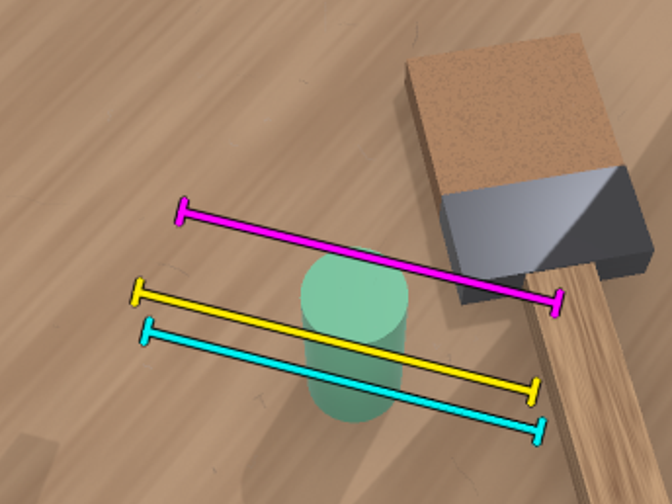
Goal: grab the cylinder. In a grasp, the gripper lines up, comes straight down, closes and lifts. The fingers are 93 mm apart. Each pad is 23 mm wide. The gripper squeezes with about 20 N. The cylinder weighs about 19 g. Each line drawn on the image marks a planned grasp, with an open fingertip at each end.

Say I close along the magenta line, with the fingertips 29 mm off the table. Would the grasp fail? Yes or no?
Yes
